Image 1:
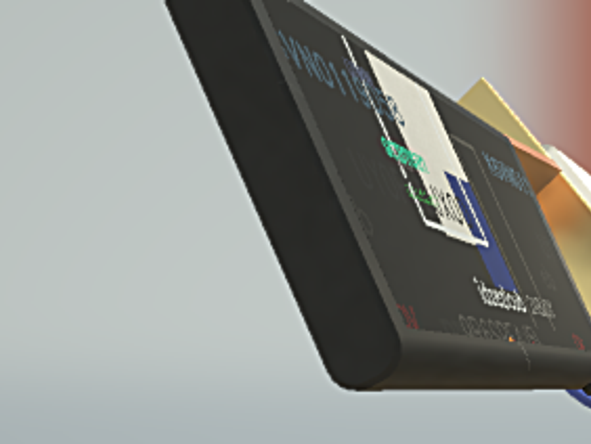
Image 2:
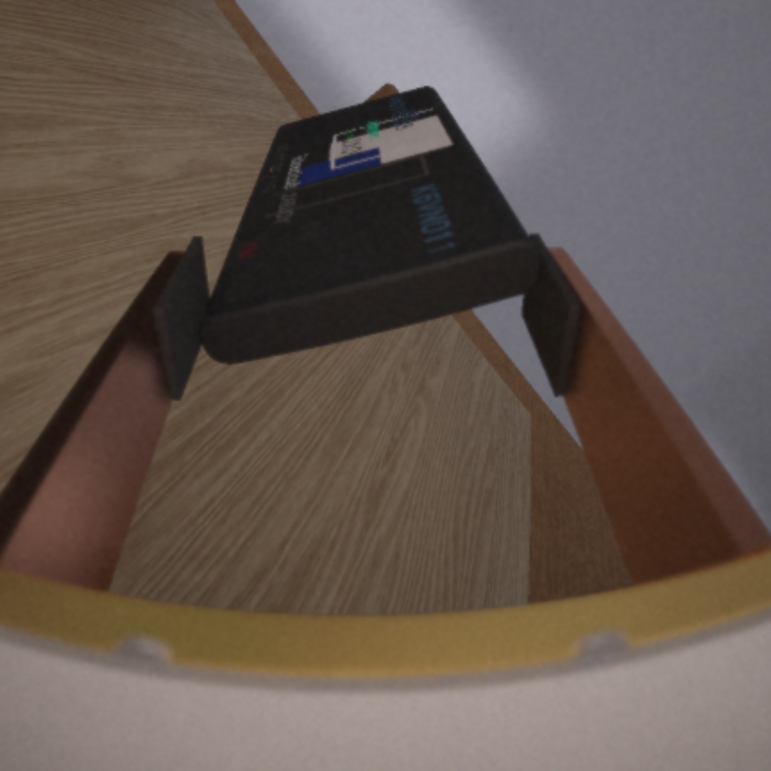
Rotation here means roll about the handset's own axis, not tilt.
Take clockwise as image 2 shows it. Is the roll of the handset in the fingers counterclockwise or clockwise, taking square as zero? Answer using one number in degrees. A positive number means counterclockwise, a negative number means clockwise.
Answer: 14.9
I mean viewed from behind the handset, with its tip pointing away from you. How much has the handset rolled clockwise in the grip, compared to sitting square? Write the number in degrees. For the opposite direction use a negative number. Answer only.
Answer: -14.9
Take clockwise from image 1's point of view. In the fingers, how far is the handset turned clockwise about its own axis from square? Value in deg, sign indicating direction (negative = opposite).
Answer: 14.9
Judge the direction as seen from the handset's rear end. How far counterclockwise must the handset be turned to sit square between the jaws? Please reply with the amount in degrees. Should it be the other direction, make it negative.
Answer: -14.9
